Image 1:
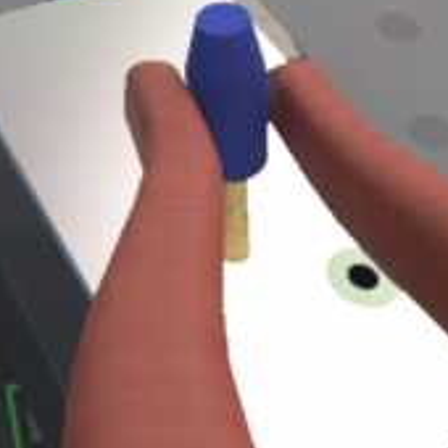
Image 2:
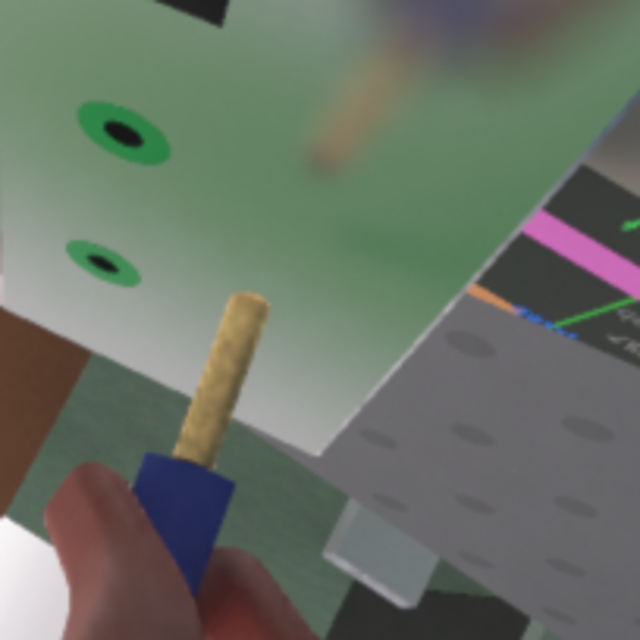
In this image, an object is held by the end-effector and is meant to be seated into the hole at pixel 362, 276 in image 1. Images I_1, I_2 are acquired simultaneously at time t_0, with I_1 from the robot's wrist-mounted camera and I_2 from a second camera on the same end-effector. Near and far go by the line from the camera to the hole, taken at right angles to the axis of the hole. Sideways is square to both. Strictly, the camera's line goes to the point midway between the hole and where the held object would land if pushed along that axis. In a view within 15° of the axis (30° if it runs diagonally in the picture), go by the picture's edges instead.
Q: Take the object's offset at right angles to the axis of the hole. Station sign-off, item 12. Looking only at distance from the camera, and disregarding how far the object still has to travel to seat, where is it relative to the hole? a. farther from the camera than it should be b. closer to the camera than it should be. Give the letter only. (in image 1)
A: b

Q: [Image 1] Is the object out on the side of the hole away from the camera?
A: No

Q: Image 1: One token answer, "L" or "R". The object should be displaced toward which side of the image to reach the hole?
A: R

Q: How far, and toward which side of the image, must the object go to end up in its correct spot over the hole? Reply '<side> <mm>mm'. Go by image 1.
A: right 15.8mm

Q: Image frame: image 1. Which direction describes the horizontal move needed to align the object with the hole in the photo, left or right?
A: Right

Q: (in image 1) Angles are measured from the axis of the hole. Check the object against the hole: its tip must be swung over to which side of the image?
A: Left
